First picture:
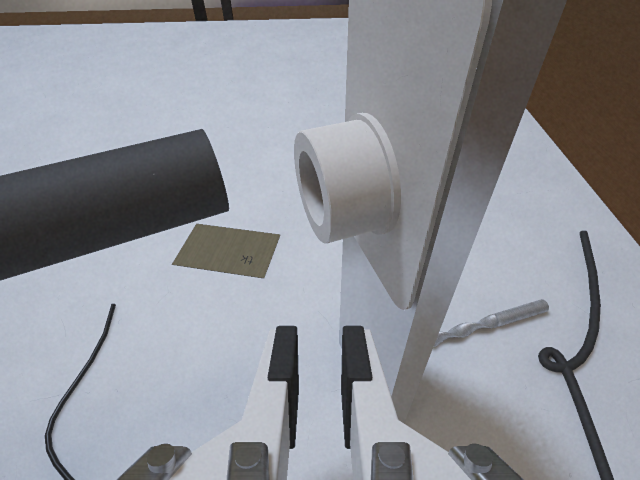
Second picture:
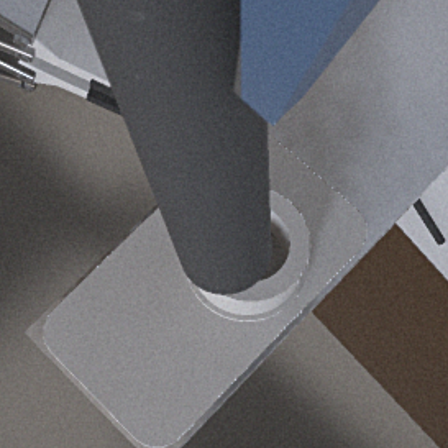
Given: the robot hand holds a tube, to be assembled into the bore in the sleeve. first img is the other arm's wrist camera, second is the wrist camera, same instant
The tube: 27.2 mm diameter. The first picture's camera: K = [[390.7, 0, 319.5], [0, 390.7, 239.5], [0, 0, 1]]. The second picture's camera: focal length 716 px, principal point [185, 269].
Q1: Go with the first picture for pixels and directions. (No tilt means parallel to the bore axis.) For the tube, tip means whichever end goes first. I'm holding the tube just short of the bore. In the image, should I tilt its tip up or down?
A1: Down
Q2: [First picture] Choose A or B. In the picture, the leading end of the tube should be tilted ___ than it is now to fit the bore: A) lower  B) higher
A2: A
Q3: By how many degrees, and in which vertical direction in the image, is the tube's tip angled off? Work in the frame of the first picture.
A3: 3° up
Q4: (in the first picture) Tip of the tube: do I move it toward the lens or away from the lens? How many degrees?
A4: Toward the lens, 5°
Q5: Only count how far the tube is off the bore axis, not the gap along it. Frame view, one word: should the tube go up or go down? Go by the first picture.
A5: down
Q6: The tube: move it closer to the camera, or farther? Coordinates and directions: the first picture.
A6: Farther
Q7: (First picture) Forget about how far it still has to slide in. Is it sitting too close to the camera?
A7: Yes
